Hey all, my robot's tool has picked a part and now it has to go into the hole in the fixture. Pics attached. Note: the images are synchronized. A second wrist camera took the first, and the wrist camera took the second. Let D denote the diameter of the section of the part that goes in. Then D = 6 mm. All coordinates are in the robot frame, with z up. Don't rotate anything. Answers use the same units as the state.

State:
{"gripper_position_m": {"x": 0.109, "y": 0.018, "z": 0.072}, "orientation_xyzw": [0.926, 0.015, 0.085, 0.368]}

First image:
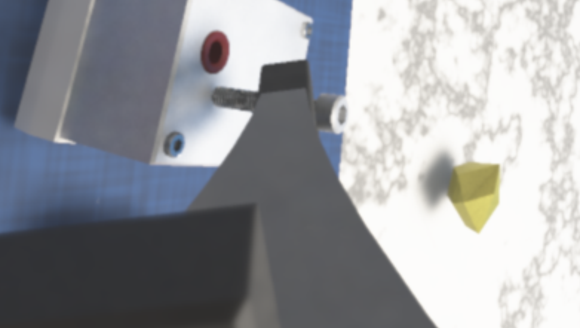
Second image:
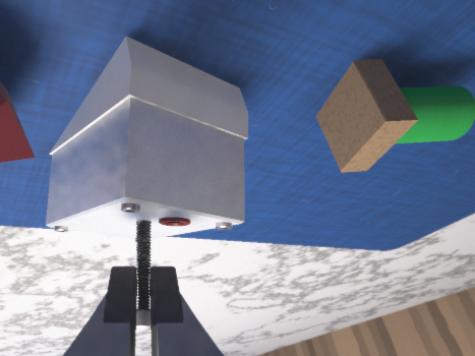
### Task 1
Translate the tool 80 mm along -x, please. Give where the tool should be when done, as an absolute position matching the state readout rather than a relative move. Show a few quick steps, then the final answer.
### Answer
Now at {"x": 0.109, "y": 0.018, "z": 0.072}
Move by {"x": -0.080, "y": 0.000, "z": 0.000}
x: 0.109 - 0.080 = 0.029
y: 0.018 + 0.000 = 0.018
z: 0.072 + 0.000 = 0.072
Answer: {"x": 0.029, "y": 0.018, "z": 0.072}

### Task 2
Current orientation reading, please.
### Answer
[0.926, 0.015, 0.085, 0.368]
